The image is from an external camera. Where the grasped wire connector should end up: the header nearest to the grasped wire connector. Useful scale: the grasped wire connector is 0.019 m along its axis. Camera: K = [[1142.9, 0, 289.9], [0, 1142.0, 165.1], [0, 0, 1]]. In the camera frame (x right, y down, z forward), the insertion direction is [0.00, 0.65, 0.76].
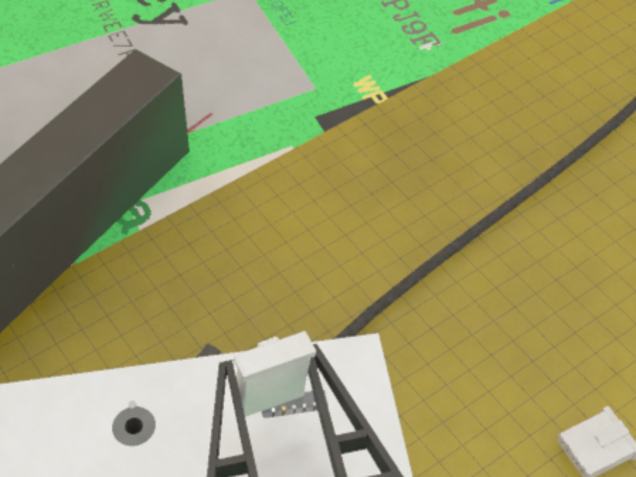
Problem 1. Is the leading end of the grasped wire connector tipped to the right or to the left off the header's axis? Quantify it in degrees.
Left, 4.6 degrees
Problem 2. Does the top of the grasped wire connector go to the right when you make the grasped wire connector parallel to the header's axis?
No
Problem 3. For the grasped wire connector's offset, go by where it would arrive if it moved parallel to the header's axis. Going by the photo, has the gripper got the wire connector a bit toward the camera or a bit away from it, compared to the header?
A bit toward the camera, 4 mm.
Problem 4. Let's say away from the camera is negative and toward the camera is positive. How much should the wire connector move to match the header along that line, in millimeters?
-4 mm
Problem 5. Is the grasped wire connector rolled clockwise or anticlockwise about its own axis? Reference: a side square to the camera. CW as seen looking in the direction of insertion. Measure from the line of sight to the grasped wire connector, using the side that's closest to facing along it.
Anticlockwise
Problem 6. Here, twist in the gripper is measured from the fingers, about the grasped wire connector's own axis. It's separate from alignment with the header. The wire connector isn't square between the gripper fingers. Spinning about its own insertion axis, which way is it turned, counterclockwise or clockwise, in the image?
counterclockwise
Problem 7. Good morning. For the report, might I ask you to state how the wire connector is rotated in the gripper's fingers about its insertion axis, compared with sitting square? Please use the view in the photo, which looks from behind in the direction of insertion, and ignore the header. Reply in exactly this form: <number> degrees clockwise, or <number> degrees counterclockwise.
11.9 degrees counterclockwise
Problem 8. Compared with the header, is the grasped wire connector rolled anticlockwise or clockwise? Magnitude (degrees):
Anticlockwise, 15.7 degrees
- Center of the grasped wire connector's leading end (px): [269, 398]
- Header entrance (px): [294, 403]
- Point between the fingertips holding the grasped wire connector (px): [268, 357]
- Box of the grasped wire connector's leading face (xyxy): [233, 378, 304, 418]
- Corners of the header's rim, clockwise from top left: [259, 398], [325, 388], [329, 409], [262, 418]
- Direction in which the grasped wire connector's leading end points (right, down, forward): [-0.08, 0.65, 0.75]
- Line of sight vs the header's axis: 28.5 degrees
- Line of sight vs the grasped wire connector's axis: 29.6 degrees
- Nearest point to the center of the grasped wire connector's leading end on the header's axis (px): [294, 382]
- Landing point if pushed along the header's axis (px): [269, 419]
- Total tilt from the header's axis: 4.6 degrees
